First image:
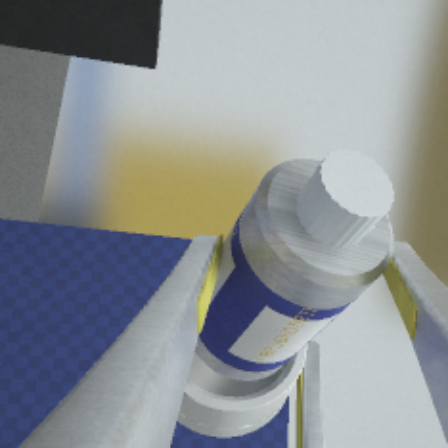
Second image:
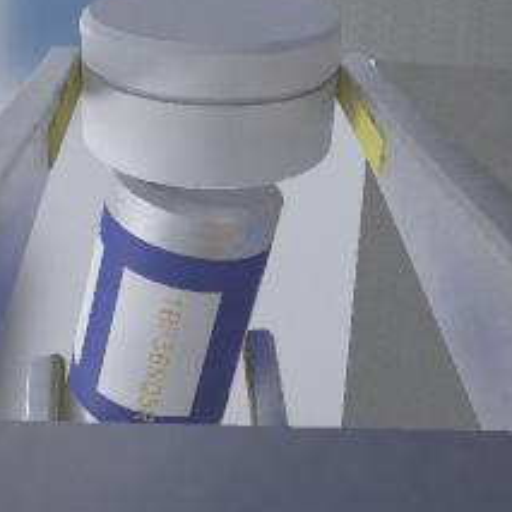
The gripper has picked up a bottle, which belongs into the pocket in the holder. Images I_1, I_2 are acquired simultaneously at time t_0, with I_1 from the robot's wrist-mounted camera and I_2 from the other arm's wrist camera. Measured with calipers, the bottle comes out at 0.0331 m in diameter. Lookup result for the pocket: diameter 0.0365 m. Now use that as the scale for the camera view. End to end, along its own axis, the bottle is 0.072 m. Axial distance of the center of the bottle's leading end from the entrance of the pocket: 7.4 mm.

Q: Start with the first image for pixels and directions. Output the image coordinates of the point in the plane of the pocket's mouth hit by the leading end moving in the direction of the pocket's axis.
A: (235, 339)
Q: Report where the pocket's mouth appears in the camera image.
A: (232, 336)
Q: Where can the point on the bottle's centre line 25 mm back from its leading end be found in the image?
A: (270, 289)
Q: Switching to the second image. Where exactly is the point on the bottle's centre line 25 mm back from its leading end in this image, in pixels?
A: (173, 283)
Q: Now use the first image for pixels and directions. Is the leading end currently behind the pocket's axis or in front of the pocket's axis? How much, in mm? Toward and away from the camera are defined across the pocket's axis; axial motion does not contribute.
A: 1 mm in front
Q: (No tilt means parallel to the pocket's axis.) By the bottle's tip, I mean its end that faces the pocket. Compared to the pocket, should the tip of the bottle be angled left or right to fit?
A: Right.
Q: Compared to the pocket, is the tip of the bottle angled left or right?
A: Left.
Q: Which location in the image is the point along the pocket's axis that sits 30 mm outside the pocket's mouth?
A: (248, 283)
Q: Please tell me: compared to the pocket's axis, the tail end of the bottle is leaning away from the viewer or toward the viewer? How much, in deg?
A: 0.3 degrees toward
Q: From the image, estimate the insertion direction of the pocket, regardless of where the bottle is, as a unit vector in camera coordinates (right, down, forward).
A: [-0.20, 0.58, 0.79]
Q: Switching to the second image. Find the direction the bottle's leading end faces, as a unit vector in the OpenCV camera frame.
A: [0.22, -0.94, -0.27]
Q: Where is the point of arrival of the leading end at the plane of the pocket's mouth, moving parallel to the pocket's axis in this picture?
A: (202, 134)
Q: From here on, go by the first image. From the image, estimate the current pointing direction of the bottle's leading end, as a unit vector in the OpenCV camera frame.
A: [-0.38, 0.50, 0.78]
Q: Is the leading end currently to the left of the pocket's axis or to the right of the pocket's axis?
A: right
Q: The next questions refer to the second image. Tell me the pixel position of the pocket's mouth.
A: (206, 132)
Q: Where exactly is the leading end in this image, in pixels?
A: (201, 170)
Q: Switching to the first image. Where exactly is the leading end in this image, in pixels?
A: (238, 327)
